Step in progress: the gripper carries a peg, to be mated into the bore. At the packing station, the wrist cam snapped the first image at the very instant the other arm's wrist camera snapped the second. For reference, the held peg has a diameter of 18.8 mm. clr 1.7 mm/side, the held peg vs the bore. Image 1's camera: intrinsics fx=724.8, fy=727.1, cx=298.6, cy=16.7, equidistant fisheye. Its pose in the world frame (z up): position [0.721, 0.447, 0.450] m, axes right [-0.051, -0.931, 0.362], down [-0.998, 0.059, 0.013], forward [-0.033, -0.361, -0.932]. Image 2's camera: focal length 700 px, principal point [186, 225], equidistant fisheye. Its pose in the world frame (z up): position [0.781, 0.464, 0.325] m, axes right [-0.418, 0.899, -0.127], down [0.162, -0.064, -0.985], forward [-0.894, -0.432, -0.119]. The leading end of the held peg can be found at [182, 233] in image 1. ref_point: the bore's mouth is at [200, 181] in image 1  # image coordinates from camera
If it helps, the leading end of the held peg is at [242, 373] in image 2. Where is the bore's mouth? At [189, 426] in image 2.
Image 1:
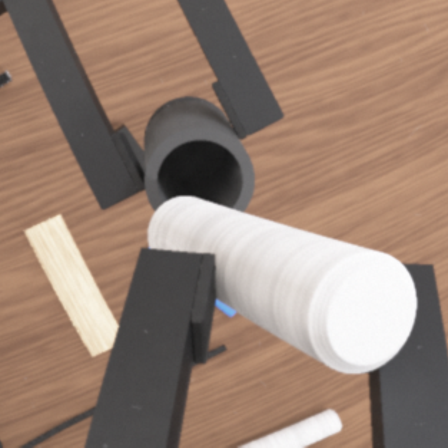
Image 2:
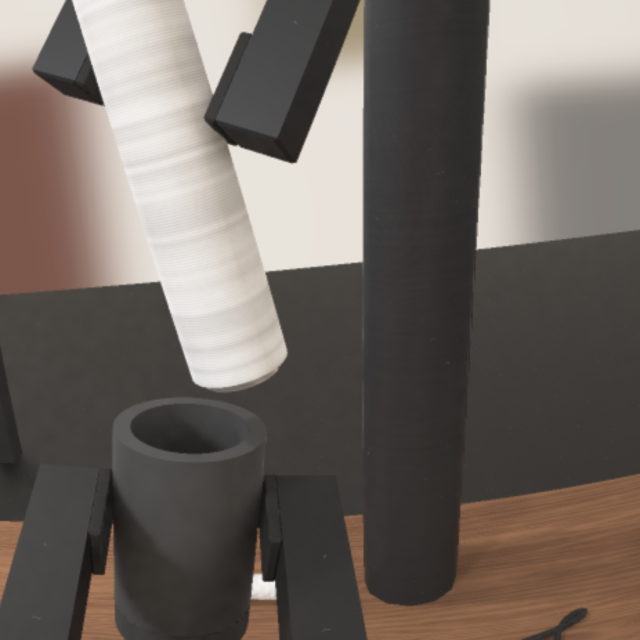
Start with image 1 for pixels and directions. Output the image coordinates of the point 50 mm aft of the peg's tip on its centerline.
[269, 273]

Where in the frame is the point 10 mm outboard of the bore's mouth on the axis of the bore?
[203, 193]

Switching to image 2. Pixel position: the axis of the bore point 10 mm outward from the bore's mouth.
[191, 376]

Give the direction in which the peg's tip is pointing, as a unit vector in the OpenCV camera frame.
[0.29, 0.94, 0.17]

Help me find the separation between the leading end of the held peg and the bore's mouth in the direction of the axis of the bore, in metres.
0.008 m

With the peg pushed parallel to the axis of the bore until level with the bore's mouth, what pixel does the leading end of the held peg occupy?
[239, 413]

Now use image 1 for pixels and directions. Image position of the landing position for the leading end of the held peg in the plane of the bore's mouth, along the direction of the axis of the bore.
[180, 221]

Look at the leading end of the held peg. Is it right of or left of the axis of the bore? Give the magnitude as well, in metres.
Left, 0.007 m

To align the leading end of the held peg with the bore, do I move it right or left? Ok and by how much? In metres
Right, 0.007 m

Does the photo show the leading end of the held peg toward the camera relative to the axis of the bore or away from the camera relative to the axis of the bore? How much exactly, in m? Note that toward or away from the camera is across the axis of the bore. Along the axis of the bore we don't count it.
Away, 0.010 m

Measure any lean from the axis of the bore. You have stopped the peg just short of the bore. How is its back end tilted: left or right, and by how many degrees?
Right, 17°

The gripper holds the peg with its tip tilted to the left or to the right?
The tip is tilted to the left.

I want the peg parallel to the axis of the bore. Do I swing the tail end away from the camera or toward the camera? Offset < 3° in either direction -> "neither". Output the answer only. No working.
Away
